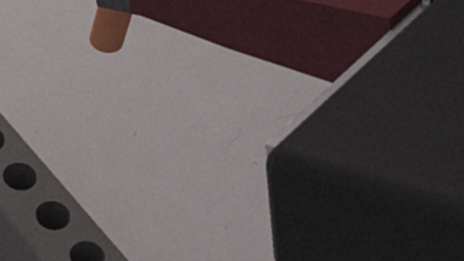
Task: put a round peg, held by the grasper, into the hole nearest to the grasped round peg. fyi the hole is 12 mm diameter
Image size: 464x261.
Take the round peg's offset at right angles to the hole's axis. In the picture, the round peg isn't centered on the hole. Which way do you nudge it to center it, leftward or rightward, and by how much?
Leftward, 1.1 mm
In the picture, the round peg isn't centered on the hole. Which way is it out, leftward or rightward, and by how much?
Rightward, 1.1 mm
